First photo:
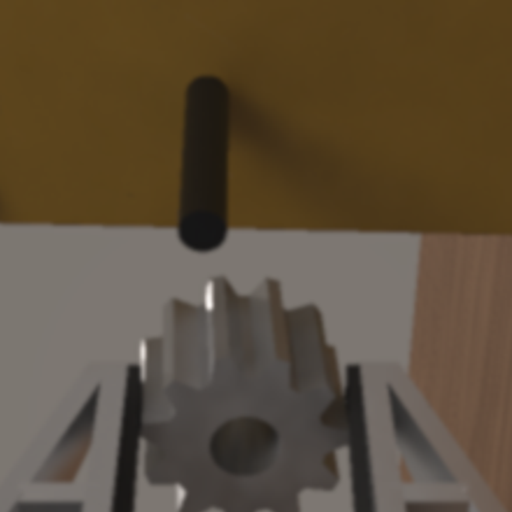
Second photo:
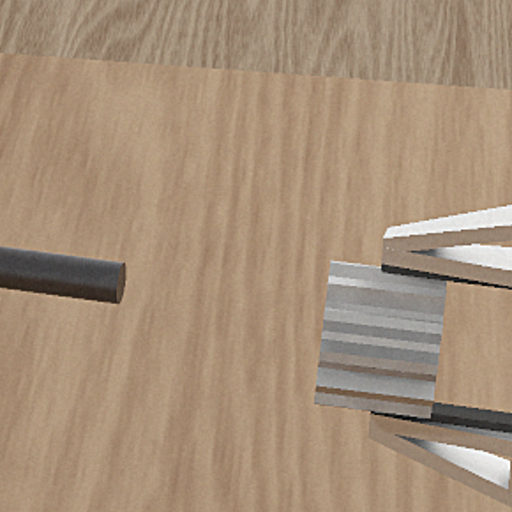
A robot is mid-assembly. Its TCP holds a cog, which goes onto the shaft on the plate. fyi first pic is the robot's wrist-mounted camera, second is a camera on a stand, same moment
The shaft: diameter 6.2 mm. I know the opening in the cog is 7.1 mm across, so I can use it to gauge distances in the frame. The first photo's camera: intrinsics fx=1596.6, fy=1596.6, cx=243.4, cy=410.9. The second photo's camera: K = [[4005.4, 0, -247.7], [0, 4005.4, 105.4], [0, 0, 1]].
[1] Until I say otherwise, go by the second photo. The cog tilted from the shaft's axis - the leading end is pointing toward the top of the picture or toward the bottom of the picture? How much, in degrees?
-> Down, 1°
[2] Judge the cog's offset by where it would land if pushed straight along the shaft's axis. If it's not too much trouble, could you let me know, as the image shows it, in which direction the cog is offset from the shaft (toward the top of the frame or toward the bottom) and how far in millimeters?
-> Toward the bottom of the frame, 3 mm
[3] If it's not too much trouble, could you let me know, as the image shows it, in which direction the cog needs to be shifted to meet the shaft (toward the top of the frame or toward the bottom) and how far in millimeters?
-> Toward the top of the frame, 3 mm
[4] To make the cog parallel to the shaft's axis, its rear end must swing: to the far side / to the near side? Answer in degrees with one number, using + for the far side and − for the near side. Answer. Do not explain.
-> -8
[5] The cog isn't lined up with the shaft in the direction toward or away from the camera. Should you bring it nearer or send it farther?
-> Nearer
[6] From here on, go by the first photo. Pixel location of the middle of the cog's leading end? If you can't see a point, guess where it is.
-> (238, 360)
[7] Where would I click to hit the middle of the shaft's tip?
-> (202, 231)
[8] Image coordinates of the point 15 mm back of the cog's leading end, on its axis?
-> (244, 437)
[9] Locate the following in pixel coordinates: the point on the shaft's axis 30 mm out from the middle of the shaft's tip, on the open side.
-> (196, 385)
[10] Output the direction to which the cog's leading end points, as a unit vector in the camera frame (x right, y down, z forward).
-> [-0.04, -0.54, 0.84]
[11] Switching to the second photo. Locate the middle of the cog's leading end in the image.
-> (322, 332)
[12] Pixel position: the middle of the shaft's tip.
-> (121, 283)
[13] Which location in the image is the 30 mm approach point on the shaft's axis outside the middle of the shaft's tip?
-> (325, 311)
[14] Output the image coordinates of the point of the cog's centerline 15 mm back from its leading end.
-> (426, 345)
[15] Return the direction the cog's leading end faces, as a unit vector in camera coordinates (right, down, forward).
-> [-0.98, -0.12, 0.15]
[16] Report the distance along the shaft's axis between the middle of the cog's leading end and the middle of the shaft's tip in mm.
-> 29 mm
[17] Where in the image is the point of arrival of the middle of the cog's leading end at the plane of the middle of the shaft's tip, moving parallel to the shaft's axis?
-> (124, 304)
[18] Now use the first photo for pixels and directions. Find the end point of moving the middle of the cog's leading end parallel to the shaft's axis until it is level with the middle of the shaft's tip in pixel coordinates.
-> (239, 211)
